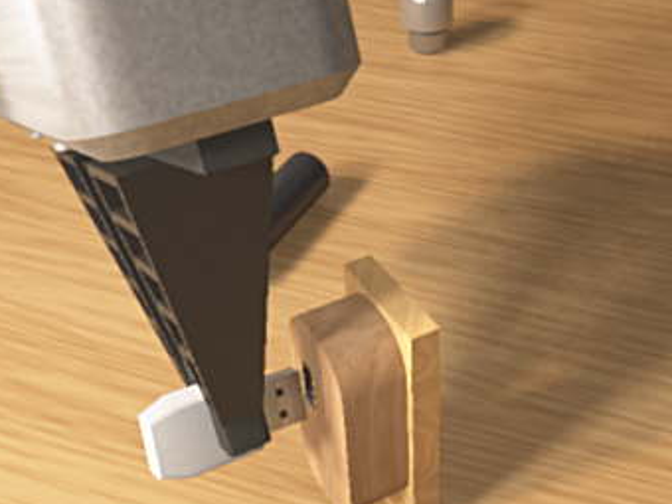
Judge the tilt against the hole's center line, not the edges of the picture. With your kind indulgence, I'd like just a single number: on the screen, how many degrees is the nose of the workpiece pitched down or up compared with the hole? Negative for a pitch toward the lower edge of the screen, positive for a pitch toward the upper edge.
-2°
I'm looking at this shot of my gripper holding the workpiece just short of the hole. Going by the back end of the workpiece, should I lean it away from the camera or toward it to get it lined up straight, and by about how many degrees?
Away from the camera, 8°
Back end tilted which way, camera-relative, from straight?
Toward the camera.
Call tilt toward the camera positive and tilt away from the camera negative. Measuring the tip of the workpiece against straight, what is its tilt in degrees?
-8°
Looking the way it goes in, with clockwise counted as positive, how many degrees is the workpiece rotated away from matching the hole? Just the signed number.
-23
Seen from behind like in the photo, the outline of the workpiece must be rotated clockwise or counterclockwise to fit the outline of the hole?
clockwise
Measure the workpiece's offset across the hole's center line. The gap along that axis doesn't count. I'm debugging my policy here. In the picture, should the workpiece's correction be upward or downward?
Upward
